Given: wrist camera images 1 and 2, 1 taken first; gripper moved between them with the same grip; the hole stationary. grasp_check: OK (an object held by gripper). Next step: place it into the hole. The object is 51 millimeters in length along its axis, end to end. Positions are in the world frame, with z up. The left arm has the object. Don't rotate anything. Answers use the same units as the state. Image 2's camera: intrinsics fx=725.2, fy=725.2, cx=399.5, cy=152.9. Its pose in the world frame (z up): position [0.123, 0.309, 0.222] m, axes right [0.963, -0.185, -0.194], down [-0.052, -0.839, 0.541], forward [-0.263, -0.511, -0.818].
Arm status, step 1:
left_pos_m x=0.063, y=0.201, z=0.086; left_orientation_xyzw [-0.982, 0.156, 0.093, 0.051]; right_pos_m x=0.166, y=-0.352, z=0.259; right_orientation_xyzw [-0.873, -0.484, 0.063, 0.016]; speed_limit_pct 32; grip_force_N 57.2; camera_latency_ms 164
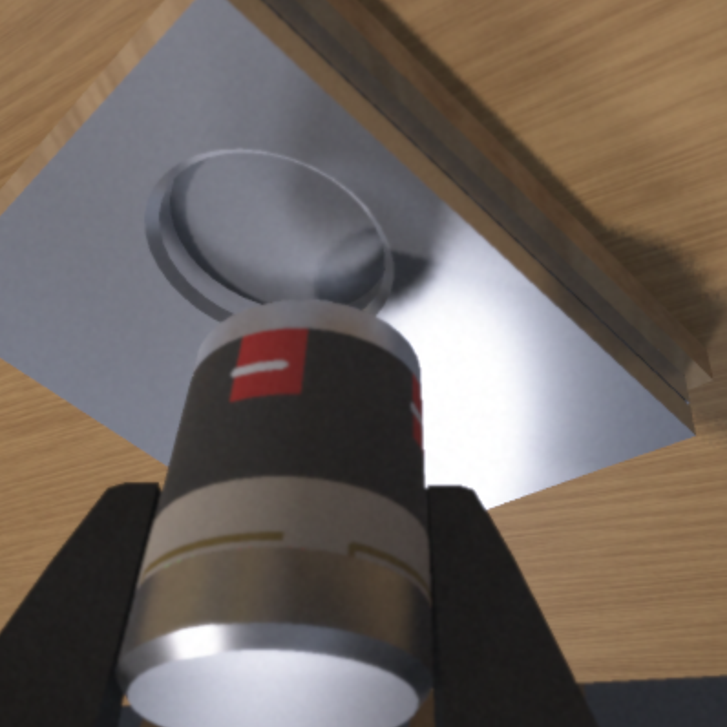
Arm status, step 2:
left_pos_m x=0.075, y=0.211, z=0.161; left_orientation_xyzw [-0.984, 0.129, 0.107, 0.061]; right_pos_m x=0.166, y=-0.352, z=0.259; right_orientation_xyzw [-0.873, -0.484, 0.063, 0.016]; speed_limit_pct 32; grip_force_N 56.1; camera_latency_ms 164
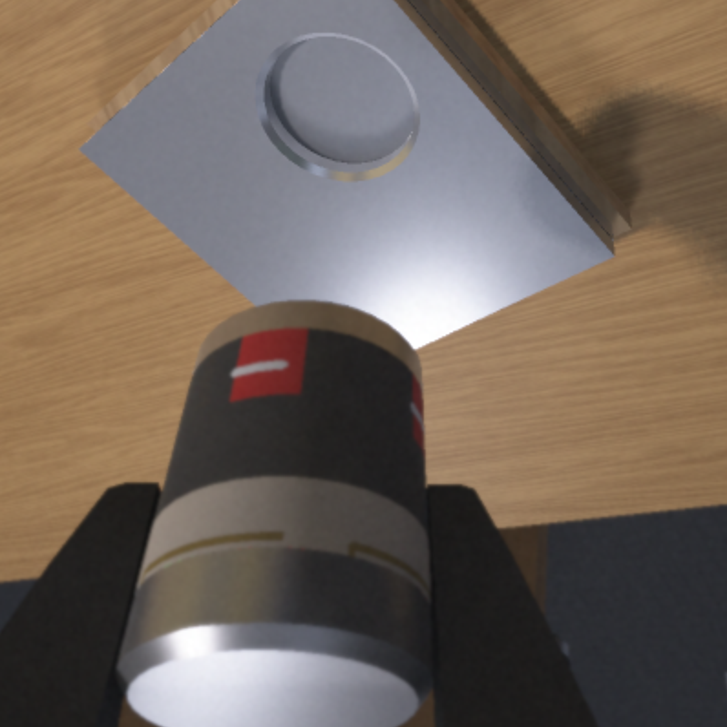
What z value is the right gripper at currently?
0.259 m
